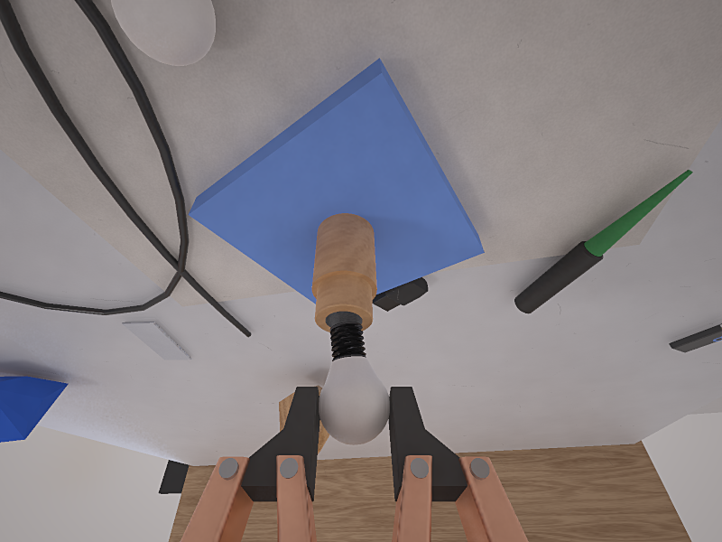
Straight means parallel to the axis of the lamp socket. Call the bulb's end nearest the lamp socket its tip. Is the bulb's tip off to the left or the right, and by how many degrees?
The left, 7°

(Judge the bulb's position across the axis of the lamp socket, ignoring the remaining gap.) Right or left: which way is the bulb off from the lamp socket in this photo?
It's off to the right.

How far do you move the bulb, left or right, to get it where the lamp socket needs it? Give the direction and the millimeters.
0.8 mm left

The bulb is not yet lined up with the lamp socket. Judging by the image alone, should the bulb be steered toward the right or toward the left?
Toward the left

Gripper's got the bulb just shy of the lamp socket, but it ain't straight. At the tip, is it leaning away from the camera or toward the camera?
Toward

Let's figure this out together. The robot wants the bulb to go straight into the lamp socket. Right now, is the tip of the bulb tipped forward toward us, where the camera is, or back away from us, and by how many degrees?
Forward toward us, 11 degrees.

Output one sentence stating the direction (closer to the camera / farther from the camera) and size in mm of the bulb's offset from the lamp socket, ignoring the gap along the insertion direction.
The bulb is 1.9 mm farther from the camera.

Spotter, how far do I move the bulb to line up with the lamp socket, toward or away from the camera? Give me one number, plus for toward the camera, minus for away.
+1.9 mm

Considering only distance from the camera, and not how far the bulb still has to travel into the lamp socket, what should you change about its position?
Move it closer to the camera
